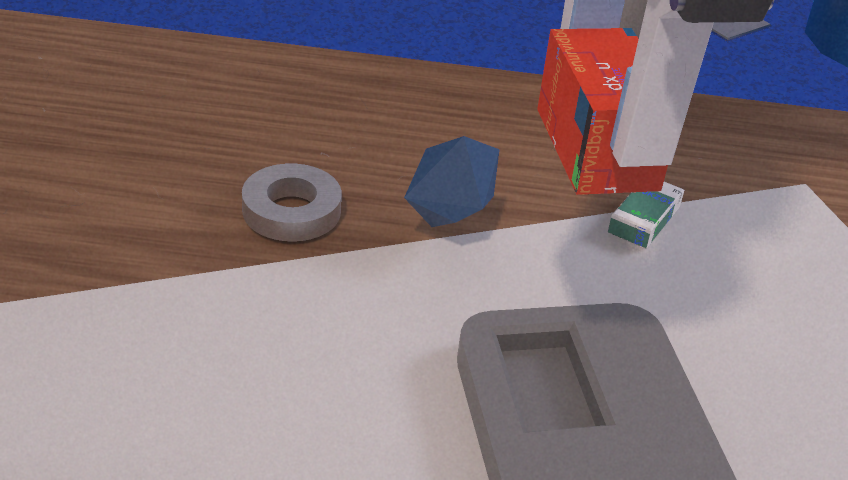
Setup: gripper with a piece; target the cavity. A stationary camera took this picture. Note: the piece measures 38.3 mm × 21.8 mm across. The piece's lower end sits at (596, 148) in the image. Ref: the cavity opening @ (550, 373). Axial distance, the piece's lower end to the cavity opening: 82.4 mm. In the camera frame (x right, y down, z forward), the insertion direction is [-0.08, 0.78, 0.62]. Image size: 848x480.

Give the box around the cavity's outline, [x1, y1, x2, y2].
[497, 325, 607, 426]

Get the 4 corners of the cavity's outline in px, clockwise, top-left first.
(497, 330), (569, 325), (607, 420), (528, 426)

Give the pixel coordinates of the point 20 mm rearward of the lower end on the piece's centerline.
(610, 81)

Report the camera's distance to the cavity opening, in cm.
35.4 cm

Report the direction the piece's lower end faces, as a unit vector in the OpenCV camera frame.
[-0.08, 0.78, 0.62]

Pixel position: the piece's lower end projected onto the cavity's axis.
(597, 147)

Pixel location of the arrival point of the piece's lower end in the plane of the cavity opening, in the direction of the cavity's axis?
(549, 374)

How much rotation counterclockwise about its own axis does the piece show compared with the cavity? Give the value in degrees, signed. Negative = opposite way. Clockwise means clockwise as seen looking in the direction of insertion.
0

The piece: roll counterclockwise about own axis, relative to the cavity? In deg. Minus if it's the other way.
0

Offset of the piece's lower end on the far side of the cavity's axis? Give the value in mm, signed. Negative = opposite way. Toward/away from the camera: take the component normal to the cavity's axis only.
-0.5
